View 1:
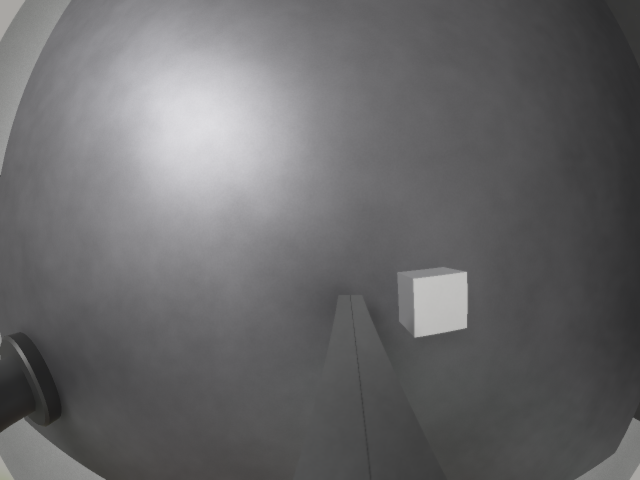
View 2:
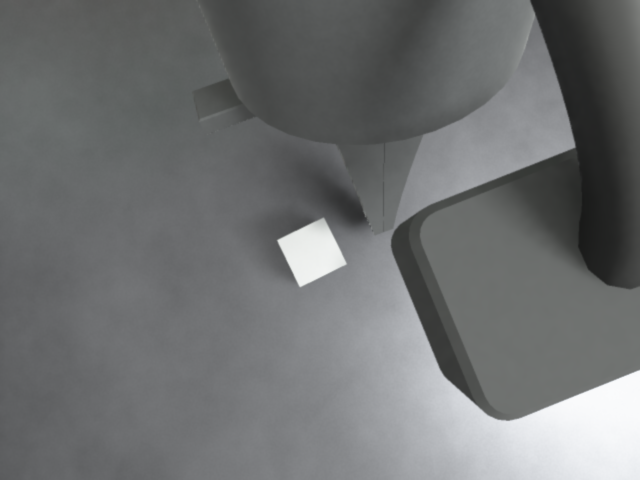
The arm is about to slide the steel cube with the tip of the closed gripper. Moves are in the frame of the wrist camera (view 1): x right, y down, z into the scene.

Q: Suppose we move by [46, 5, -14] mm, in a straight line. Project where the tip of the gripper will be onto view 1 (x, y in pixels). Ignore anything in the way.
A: [458, 317]

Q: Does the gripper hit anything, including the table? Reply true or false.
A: true
